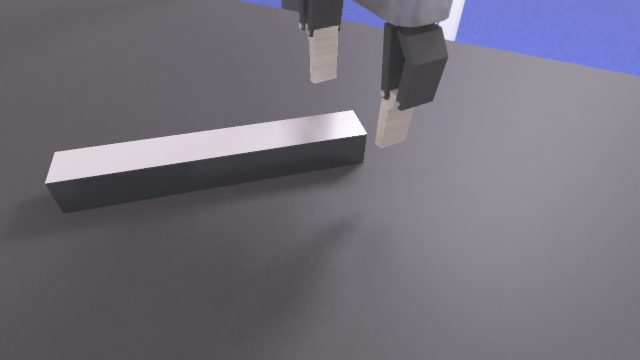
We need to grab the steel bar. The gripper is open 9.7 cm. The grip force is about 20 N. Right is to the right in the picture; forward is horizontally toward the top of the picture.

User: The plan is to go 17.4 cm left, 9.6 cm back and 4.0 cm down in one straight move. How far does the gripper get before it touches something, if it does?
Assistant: About 11.5 cm
